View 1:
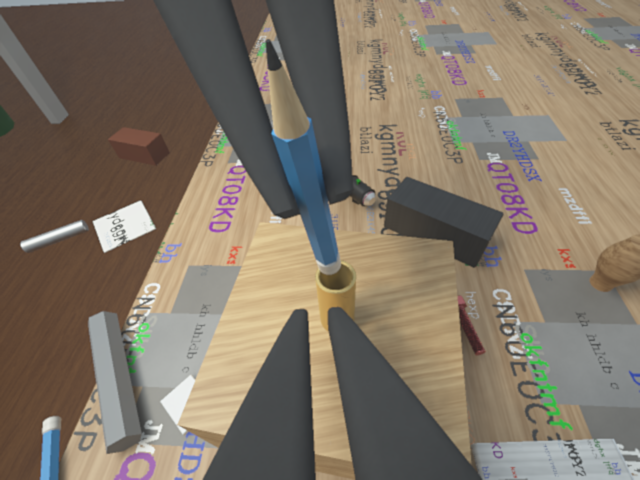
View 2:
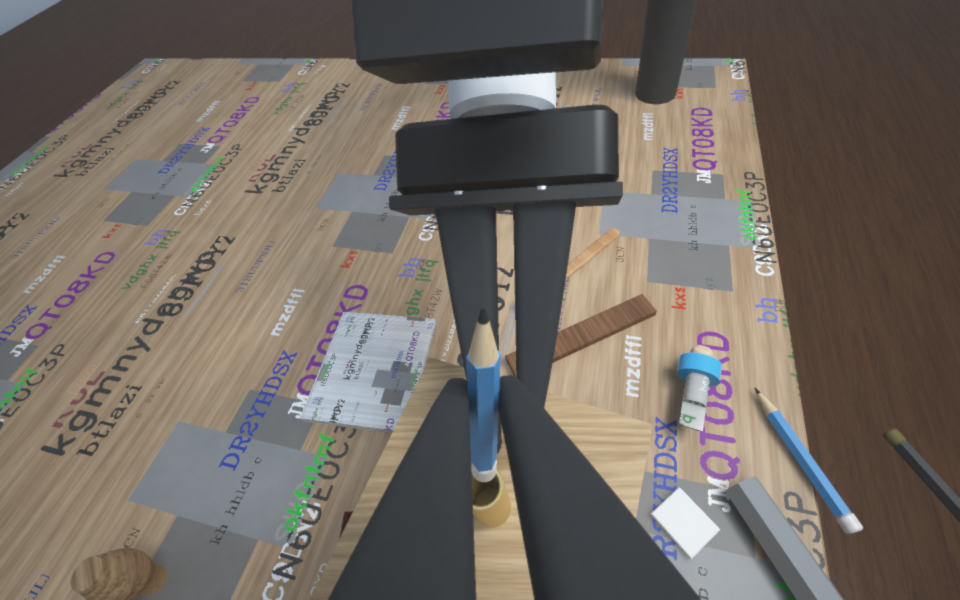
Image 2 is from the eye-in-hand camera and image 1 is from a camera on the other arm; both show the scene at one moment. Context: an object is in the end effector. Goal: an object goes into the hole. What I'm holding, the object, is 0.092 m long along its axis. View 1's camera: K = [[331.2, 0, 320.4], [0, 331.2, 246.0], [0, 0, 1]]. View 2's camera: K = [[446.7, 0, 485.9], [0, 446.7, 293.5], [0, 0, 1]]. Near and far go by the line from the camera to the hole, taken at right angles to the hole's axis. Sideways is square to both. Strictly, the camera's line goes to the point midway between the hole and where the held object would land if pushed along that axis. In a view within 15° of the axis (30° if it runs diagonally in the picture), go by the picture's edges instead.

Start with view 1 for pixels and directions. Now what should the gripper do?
Swing the object's upper end 5 degrees to the right and 10 degrees away from the viewer, pivoting on its lower end. Shift the object 2.3 mm to the right and 3.0 mm away from the viewer. Then guide it straight in.
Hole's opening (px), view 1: (335, 275)
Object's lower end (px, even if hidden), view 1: (329, 264)
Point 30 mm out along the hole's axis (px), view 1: (334, 230)
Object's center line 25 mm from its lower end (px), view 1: (321, 234)
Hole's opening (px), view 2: (480, 485)
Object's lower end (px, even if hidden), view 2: (484, 470)
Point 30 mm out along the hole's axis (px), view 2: (469, 465)
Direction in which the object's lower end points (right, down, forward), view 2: [0.00, 0.71, 0.70]
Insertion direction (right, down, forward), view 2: [0.12, 0.59, 0.80]
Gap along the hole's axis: 12.2 mm
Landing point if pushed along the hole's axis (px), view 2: (487, 478)
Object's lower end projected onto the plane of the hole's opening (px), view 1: (330, 281)
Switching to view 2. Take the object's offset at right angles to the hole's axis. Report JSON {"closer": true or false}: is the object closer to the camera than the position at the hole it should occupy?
{"closer": false}
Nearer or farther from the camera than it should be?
farther
